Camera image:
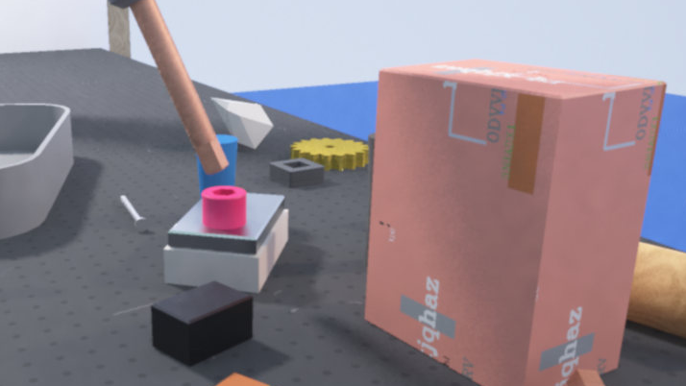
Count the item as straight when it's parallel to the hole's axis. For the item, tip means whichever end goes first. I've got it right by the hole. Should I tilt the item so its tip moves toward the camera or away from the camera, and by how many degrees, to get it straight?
Tip away from the camera, 3°

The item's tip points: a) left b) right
b

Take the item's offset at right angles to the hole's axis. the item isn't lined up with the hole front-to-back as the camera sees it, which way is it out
forward, toward the camera

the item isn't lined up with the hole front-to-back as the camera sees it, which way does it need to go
back, away from the camera

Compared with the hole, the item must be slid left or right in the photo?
Right
